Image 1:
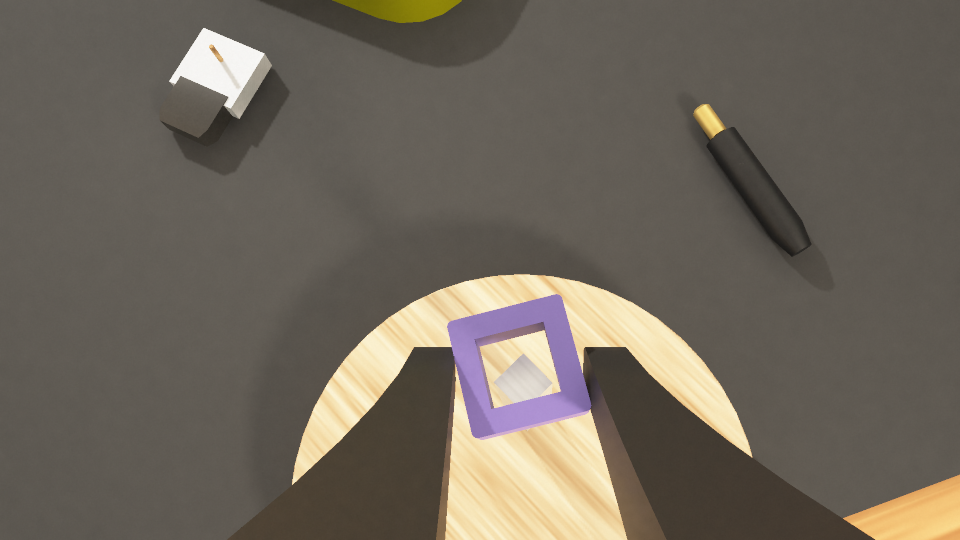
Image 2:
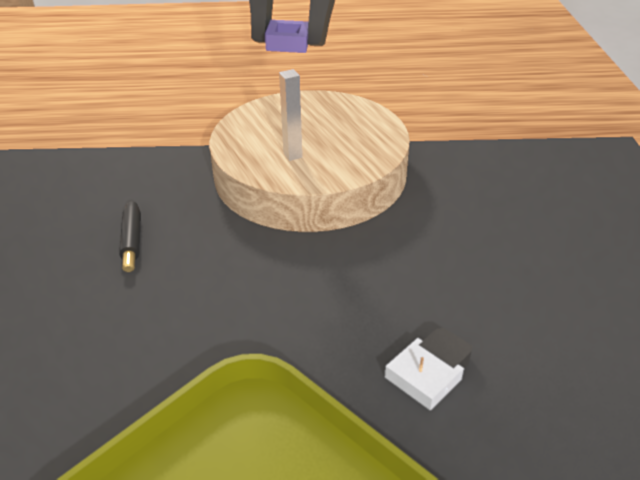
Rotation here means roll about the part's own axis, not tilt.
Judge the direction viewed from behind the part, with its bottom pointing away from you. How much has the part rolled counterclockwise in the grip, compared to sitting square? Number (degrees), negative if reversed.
13

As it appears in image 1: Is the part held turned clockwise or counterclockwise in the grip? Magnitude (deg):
Counterclockwise, 13°
